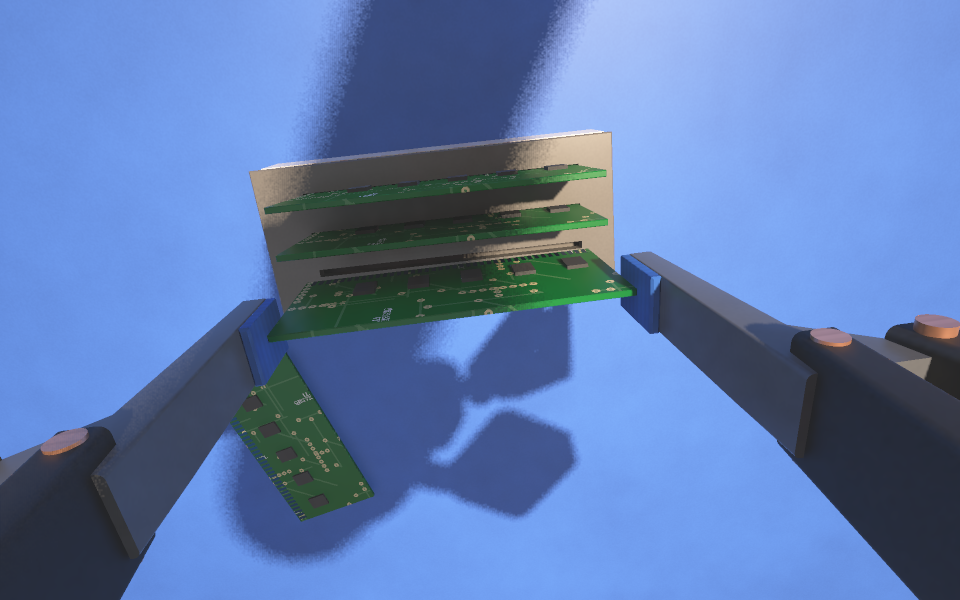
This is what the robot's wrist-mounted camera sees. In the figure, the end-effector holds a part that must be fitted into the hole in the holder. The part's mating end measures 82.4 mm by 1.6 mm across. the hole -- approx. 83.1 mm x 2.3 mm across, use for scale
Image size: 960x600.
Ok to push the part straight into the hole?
Not yet. Tilt the part's tail end 3° to the left and 3° toward the top of the picture, pivoting on its leading end. Then push it straight in.
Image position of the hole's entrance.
(451, 259)
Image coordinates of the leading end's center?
(450, 267)
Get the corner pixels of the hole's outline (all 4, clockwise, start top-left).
(323, 269), (577, 241), (578, 248), (324, 276)
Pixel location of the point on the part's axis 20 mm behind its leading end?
(453, 290)
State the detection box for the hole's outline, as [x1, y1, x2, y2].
[323, 241, 578, 276]
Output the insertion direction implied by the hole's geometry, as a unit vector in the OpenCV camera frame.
[-0.04, -0.30, 0.95]
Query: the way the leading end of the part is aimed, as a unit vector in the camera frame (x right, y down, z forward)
[-0.10, -0.35, 0.93]
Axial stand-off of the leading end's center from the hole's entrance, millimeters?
Hard to tell when looking along the axis: about 0 to 17 mm. A side view would settle it.
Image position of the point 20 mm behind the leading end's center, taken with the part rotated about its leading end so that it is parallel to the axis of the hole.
(448, 286)
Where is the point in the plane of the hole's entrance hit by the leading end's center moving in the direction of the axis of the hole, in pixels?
(451, 259)
